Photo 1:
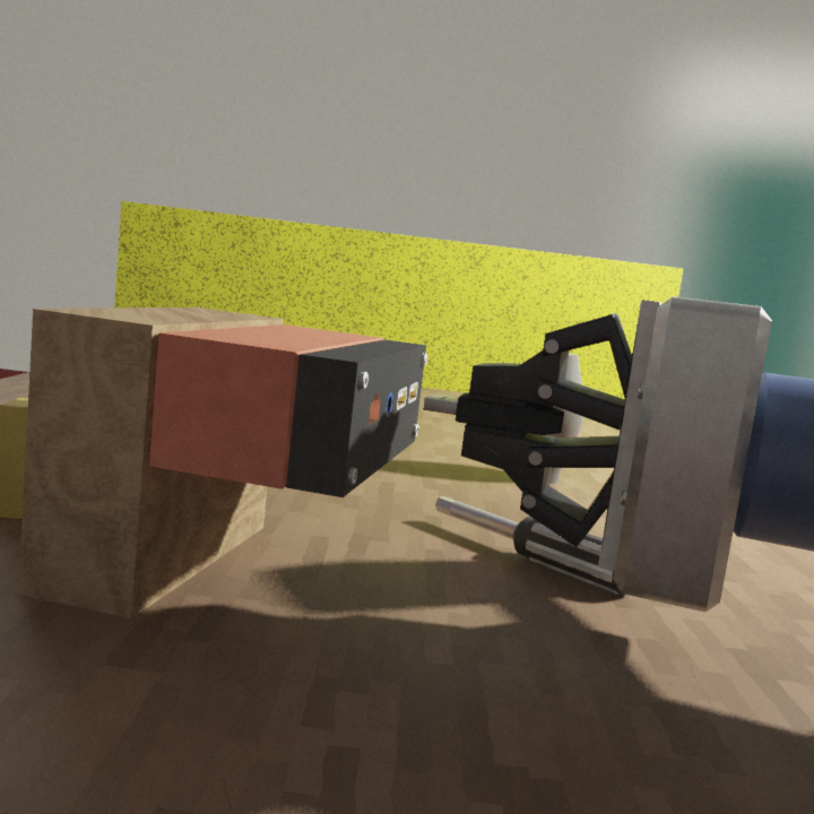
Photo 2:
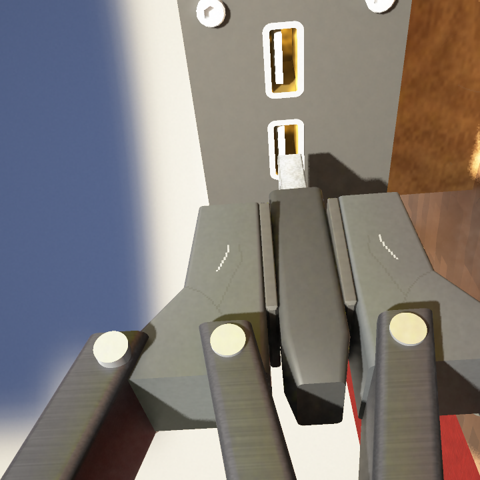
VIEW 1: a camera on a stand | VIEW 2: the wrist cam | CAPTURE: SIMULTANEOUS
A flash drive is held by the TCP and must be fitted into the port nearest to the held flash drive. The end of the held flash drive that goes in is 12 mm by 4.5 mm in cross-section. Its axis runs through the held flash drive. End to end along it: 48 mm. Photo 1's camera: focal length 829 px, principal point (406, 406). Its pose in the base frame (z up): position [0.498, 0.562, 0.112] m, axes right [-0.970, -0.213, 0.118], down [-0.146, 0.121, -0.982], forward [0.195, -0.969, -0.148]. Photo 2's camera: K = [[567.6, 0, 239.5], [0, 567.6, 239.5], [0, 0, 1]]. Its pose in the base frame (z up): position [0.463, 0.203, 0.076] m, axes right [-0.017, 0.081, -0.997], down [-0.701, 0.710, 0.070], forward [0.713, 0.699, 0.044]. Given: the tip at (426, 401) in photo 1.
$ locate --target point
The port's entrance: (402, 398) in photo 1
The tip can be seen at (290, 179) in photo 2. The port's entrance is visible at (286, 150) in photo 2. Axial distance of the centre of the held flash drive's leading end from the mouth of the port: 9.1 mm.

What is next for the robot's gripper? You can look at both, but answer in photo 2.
It's lined up and straight, so slide it straight in.

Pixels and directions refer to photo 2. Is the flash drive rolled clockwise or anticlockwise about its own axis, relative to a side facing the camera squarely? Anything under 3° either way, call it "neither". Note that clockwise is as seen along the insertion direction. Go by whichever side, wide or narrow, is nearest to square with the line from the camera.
clockwise

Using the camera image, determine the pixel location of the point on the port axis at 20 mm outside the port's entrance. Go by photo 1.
(456, 406)

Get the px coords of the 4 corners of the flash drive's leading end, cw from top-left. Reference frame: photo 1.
(424, 397), (430, 393), (428, 406), (422, 410)

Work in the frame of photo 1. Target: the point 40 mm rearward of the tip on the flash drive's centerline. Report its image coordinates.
(538, 418)

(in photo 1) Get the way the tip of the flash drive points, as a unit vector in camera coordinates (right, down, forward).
[-0.97, -0.15, 0.19]

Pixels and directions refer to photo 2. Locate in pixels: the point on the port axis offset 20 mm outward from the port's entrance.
(294, 215)

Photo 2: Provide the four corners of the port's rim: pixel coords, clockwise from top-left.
(273, 125), (298, 123), (298, 173), (275, 175)

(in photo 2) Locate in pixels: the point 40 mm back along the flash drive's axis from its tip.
(313, 351)

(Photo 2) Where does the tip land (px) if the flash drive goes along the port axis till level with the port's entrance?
(286, 151)

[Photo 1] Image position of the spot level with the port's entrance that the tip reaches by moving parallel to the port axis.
(401, 398)
